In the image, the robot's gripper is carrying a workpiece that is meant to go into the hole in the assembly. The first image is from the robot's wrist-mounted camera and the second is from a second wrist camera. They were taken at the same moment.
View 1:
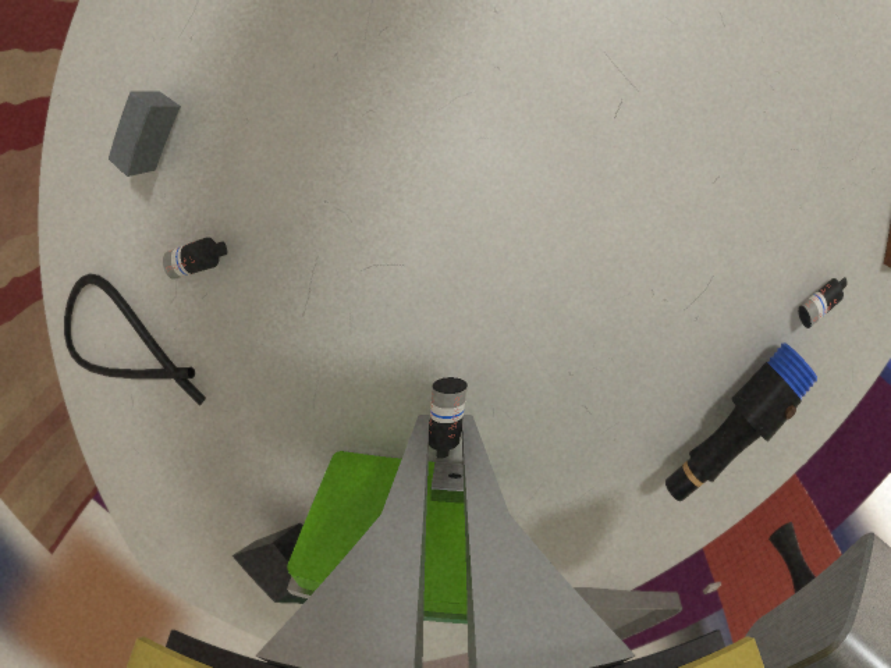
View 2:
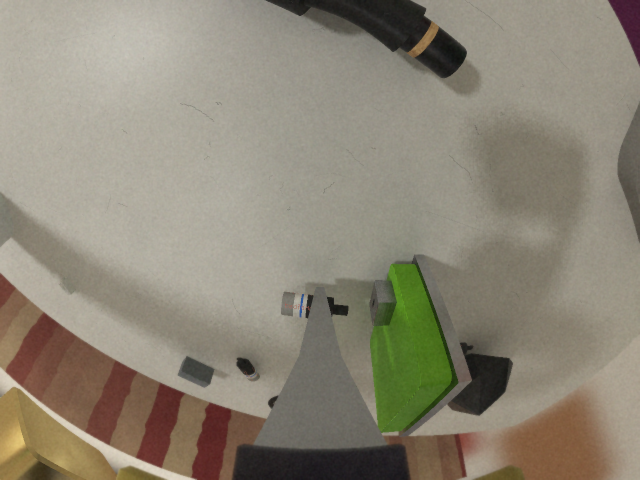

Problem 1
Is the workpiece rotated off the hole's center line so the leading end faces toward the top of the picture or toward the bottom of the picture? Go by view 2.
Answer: Down
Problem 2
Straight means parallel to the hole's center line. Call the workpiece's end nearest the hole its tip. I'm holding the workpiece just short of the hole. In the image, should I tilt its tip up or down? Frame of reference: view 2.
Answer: Up
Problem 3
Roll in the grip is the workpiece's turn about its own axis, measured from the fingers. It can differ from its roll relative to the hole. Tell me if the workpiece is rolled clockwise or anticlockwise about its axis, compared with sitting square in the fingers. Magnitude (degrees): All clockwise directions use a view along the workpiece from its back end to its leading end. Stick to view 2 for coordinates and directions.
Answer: Can't tell exactly from this view: probably between 7.0° anticlockwise and 34.0° anticlockwise. A closer look or another angle would help.
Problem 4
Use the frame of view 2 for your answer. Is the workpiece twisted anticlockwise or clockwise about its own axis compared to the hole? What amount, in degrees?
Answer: Can't tell exactly from this view: somewhere between 7.0° anticlockwise and 35.0° anticlockwise. A closer look or another angle would help.
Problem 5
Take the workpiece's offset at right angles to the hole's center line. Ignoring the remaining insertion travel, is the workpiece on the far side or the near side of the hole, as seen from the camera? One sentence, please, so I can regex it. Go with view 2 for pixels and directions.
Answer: It is on the far side.
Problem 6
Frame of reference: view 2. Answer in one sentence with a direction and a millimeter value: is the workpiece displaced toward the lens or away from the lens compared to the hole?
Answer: It is displaced 3.5 mm away from the lens.
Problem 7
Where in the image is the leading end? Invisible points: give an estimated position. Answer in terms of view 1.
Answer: (442, 456)
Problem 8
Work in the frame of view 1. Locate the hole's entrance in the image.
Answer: (454, 475)
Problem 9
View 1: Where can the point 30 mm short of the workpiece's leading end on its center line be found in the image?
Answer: (449, 392)
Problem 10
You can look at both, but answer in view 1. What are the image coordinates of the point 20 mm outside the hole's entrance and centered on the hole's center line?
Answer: (457, 441)
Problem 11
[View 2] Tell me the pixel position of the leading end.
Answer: (347, 310)
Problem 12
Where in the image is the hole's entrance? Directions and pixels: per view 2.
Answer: (373, 303)
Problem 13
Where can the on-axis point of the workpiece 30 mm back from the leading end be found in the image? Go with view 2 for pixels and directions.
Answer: (288, 303)
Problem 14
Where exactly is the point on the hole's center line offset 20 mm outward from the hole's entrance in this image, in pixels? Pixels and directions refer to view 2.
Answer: (332, 302)
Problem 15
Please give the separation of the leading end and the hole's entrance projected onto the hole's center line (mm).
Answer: 12.2 mm
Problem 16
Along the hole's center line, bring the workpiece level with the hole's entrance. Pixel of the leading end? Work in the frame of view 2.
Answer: (371, 311)
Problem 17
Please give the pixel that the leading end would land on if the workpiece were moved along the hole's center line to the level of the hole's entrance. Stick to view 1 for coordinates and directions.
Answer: (441, 476)
